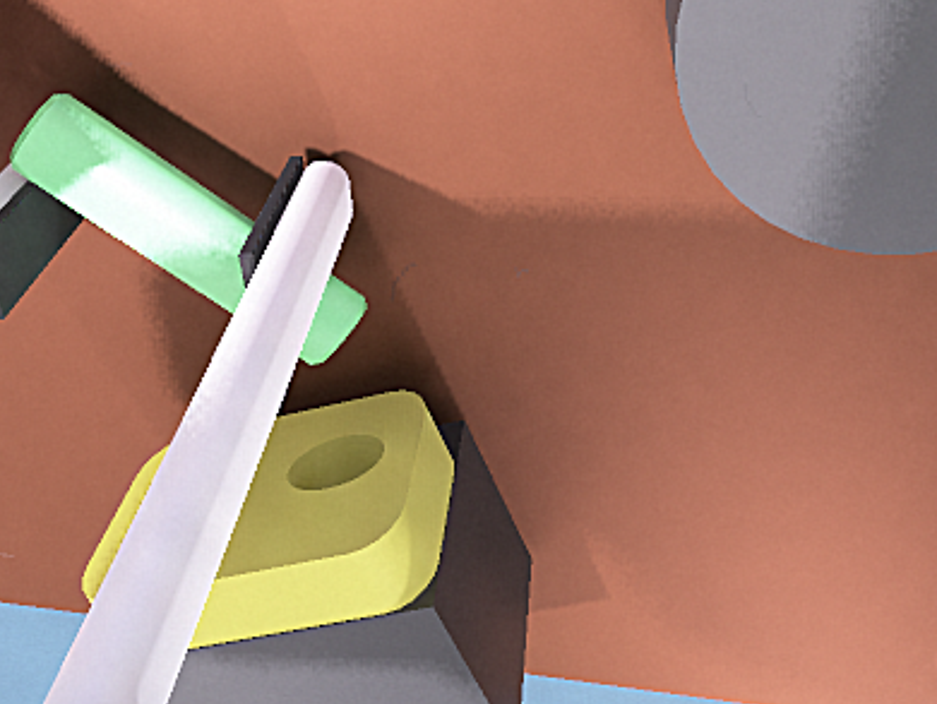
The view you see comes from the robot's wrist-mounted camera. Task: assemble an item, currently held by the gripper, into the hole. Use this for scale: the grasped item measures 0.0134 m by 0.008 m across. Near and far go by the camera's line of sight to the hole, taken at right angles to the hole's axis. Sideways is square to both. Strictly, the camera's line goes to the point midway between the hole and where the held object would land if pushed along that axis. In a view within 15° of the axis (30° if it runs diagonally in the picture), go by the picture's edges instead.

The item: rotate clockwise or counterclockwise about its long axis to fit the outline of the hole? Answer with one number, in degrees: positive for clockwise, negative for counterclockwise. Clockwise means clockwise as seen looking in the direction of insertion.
0
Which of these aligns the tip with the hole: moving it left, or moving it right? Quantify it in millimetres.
left, 9.3 mm
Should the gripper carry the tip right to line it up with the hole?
no
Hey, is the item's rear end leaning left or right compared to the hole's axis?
left
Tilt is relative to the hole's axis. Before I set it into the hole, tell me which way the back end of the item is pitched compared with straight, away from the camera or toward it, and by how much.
Away from the camera by 23°
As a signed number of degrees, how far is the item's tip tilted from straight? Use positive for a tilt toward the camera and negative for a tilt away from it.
+23°
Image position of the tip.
[342, 334]
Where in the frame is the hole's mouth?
[335, 461]
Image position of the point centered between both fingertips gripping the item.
[186, 185]
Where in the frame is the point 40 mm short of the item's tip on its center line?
[91, 166]
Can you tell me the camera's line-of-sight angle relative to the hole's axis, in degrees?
52°
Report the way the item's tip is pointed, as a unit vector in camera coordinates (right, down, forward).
[0.77, 0.60, 0.22]
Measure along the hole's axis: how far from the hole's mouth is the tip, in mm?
18.3 mm
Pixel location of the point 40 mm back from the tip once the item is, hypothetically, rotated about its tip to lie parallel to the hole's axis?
[210, 86]
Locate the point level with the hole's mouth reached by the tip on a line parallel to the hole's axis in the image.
[392, 427]
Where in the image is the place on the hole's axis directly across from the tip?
[281, 369]
